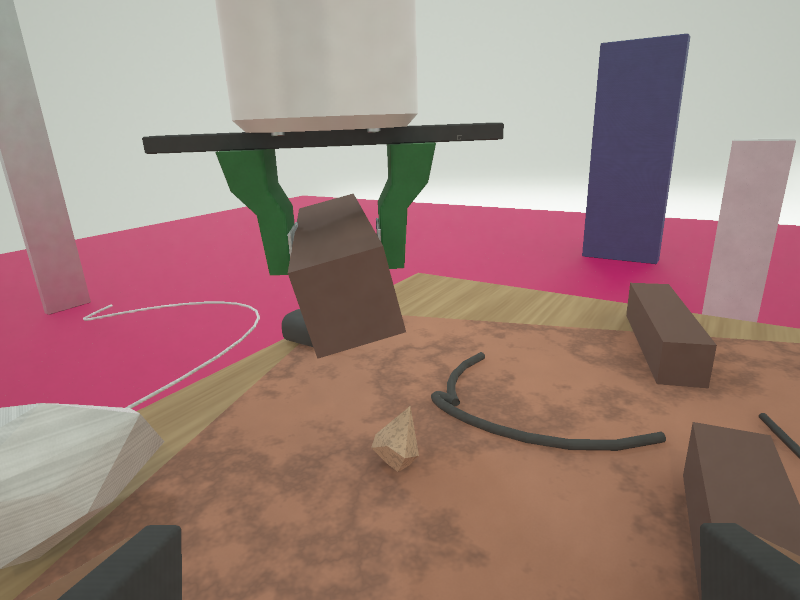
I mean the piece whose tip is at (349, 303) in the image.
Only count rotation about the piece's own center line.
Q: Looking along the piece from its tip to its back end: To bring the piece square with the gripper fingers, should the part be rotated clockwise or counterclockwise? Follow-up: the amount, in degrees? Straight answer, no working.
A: clockwise, 12°
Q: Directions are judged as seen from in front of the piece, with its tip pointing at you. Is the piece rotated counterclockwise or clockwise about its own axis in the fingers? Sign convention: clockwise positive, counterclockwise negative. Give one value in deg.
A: -12
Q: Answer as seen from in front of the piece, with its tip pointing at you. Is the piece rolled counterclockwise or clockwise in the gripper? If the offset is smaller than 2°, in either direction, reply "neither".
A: counterclockwise
